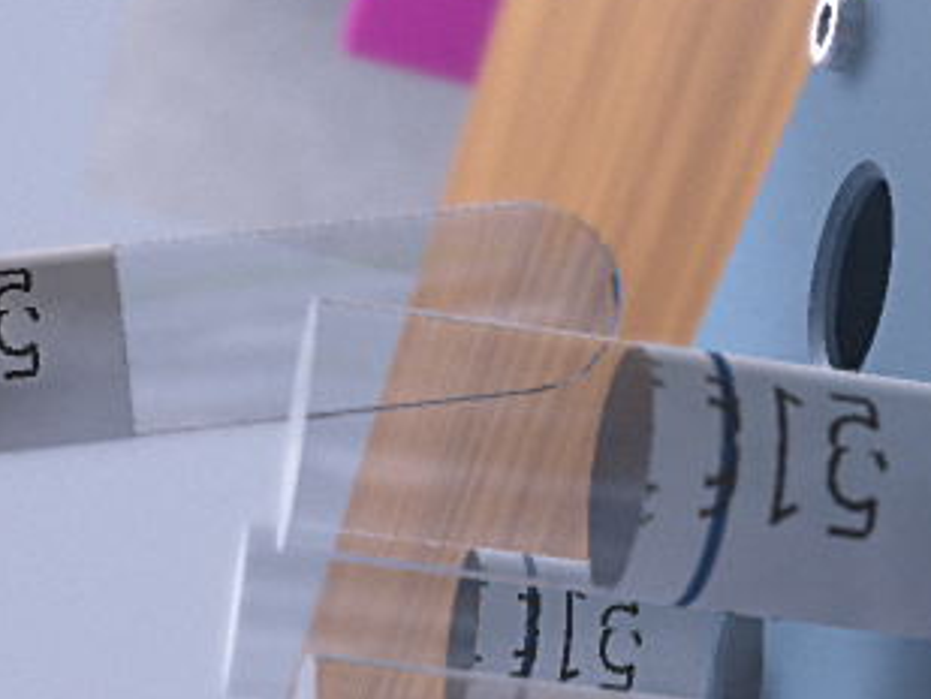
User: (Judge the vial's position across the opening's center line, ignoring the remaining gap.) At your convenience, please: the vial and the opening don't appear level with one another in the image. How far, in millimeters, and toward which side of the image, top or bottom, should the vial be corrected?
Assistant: Toward the top, 2.8 mm

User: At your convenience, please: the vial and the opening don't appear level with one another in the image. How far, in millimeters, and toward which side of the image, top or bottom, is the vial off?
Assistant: Toward the bottom, 2.8 mm

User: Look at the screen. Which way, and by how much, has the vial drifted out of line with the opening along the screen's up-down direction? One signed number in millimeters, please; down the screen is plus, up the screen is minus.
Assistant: +2.8 mm

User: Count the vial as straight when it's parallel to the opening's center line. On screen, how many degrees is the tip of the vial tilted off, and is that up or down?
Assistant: 14.2°, up

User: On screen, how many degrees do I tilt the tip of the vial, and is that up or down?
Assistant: 14.2°, down

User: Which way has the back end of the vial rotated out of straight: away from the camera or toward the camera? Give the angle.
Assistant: Toward the camera, 2.3°

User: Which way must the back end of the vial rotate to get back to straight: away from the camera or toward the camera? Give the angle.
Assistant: Away from the camera, 2.3°

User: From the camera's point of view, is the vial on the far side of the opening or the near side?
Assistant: The far side

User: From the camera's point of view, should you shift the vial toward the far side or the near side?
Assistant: The near side

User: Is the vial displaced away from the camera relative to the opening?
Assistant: Yes
